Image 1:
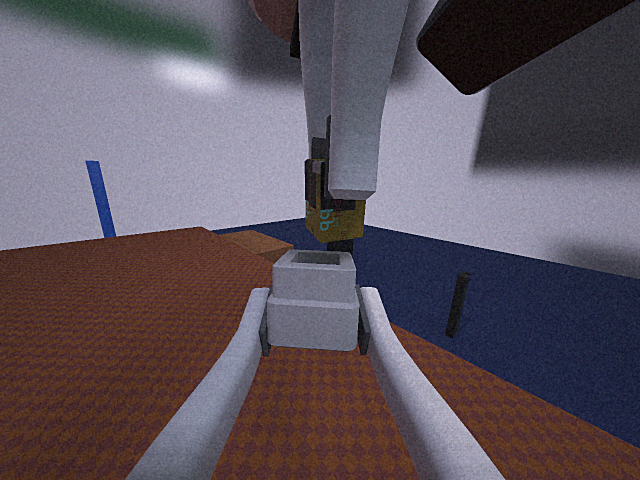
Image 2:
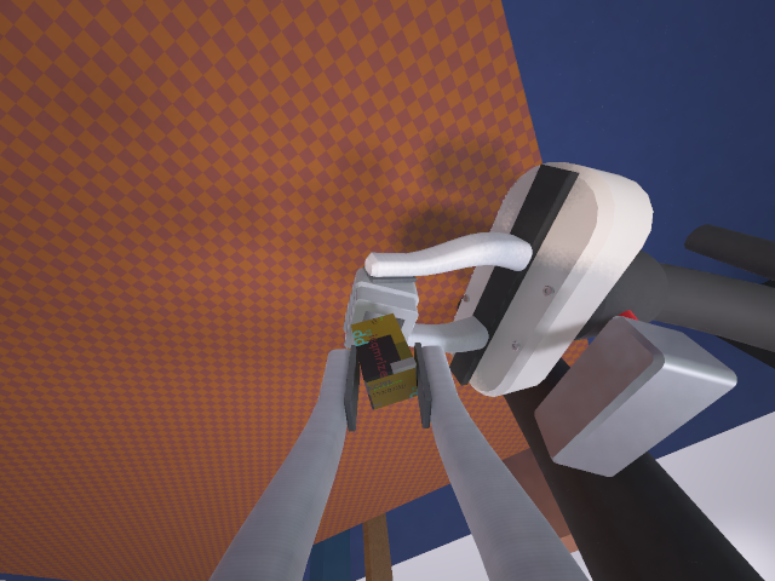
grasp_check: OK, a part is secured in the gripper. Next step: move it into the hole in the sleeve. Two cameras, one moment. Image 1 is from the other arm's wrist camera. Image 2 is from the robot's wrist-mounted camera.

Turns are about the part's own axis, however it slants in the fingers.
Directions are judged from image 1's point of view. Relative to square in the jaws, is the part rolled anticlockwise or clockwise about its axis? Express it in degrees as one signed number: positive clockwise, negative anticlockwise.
-6
